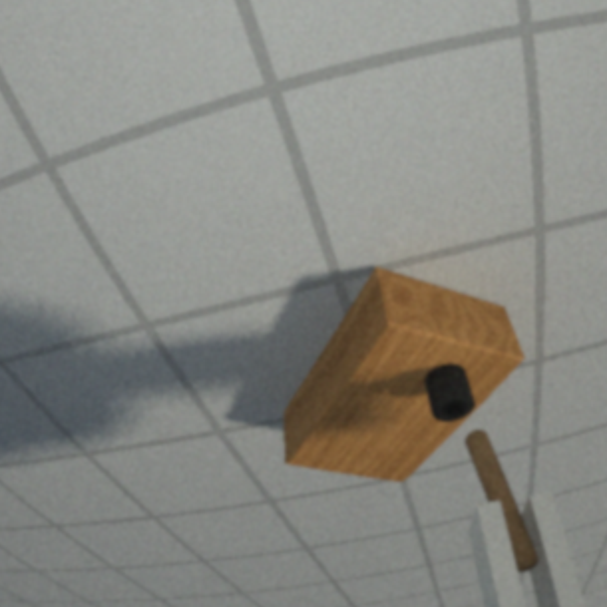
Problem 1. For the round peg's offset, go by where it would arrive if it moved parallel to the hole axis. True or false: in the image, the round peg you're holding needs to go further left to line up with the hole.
True
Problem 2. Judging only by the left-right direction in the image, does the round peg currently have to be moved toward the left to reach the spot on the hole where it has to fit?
Yes
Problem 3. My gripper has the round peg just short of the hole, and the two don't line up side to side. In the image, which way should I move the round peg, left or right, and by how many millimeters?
Left, 2.7 mm
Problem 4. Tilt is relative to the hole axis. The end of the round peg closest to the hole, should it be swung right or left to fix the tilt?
It should be swung right.
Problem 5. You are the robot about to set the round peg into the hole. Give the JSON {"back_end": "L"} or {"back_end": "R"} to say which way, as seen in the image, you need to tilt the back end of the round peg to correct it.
{"back_end": "L"}
